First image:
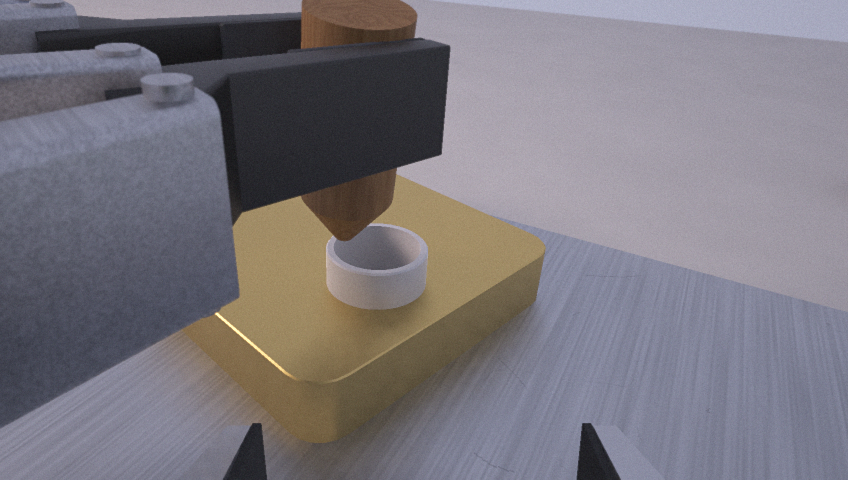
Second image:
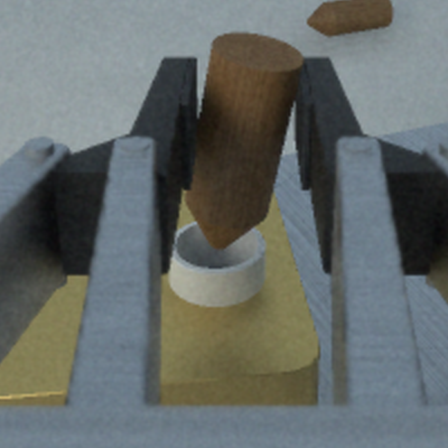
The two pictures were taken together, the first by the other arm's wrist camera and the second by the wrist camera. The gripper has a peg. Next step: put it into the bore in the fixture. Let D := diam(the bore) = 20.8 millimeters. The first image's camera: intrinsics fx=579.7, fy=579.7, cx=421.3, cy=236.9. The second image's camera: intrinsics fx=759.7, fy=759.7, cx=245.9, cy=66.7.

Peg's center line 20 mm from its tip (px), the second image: (233, 171)
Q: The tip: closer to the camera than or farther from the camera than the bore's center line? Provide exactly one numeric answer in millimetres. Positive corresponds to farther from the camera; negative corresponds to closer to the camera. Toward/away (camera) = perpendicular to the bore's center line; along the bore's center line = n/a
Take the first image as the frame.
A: -6.5
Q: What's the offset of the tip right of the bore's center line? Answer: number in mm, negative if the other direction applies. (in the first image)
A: -7.7
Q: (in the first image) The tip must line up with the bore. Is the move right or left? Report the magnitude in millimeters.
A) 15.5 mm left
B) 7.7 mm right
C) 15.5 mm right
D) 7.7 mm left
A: B
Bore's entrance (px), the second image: (216, 243)
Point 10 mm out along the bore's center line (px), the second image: (216, 208)
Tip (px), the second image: (218, 243)
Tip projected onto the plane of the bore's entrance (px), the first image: (344, 260)
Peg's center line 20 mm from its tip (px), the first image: (349, 158)
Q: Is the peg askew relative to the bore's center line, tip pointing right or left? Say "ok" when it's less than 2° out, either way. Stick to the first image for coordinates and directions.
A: Left
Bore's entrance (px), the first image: (377, 246)
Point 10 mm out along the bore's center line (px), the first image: (378, 209)
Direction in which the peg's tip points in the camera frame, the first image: [-0.14, 0.77, 0.63]
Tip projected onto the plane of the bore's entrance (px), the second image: (218, 267)
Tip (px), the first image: (343, 235)
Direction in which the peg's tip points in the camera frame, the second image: [-0.18, 0.90, 0.39]
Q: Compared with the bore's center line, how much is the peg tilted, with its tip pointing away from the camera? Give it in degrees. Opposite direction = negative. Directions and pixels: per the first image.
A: 10.2
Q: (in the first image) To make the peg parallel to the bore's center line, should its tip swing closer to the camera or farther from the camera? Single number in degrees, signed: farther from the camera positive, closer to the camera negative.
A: -10.2
